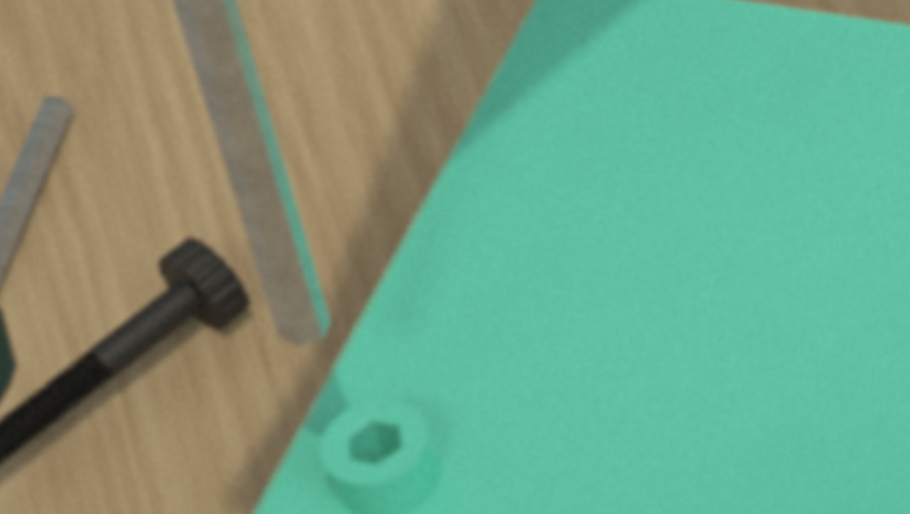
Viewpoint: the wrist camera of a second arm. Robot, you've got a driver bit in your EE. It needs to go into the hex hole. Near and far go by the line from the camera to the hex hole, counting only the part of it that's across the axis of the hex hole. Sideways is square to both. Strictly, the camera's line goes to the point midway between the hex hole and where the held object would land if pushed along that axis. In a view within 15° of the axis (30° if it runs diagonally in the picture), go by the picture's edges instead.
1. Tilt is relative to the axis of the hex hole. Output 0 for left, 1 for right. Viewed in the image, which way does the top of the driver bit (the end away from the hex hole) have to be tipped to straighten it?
0

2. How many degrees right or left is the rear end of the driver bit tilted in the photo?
4° right.

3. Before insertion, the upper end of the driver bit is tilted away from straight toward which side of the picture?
Right

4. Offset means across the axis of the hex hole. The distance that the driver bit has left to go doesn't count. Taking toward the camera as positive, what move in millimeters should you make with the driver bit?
2.9 mm

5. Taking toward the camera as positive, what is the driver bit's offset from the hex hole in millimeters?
-2.9 mm

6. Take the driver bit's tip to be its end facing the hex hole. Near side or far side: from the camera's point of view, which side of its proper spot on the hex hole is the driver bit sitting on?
Far side

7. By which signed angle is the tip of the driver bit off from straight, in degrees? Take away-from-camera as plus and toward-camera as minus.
-6°

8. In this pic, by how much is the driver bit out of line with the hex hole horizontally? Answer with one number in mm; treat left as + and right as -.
+1.5 mm

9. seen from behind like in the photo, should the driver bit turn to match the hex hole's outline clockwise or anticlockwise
anticlockwise
